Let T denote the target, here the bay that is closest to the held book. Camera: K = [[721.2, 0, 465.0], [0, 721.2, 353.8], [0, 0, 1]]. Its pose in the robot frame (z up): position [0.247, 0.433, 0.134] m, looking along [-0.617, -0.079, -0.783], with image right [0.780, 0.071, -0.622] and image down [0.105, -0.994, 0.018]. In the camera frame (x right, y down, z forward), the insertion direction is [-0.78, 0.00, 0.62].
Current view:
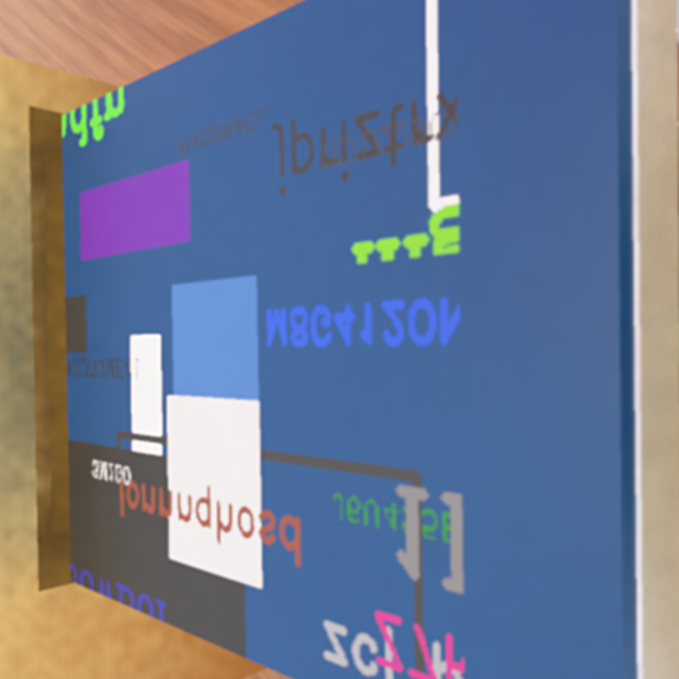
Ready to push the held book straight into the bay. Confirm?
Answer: Yes. It's lined up and straight, so guide it straight in.
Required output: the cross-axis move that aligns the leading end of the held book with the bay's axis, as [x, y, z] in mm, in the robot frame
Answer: [0.0, 0.0, 0.0]
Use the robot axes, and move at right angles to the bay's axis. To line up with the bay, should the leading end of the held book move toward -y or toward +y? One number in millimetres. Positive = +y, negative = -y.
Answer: 0.0
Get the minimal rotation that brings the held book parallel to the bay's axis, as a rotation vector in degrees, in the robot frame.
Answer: [0, 0, 0]
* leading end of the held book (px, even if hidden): x=93, y=349
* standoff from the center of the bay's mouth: 6.1 mm
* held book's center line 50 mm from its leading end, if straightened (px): x=246, y=347
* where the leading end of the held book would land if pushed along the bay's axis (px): x=79, y=349
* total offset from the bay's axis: 0.0 mm
